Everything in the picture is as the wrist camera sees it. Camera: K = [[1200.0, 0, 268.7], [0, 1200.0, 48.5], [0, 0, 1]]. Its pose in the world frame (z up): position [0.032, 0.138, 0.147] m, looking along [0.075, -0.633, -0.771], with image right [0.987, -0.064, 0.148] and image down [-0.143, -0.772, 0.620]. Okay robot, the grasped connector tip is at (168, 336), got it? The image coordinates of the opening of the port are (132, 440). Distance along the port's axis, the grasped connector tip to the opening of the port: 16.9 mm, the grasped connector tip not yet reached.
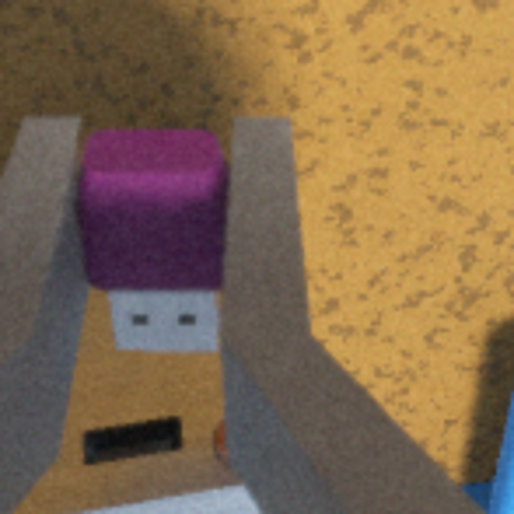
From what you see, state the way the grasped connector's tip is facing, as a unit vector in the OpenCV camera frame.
[0.01, 0.80, 0.61]

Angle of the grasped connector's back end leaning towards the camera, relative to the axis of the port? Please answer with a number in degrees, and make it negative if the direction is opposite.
-1

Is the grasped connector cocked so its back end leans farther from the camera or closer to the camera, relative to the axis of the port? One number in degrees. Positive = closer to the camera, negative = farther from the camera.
-1

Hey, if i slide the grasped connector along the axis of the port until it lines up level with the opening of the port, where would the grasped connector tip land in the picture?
(184, 418)

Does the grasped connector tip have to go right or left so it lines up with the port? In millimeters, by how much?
6.8 mm left

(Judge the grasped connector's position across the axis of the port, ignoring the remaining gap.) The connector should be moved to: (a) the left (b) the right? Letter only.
a

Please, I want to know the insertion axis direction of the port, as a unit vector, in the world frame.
[0.00, -1.00, 0.00]

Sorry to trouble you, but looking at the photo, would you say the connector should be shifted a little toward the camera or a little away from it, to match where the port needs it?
toward

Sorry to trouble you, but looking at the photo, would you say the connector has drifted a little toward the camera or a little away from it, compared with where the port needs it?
away

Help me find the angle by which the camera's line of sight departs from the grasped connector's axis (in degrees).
40

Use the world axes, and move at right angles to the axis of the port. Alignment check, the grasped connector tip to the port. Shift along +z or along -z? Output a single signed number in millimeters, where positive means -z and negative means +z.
-1.8

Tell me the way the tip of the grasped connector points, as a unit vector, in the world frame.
[-0.06, -1.00, 0.03]

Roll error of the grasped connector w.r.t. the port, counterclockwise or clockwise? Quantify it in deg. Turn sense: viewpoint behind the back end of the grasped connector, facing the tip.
9° clockwise

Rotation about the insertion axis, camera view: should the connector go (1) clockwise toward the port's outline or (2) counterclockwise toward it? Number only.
2

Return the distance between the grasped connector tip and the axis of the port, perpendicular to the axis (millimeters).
6.9
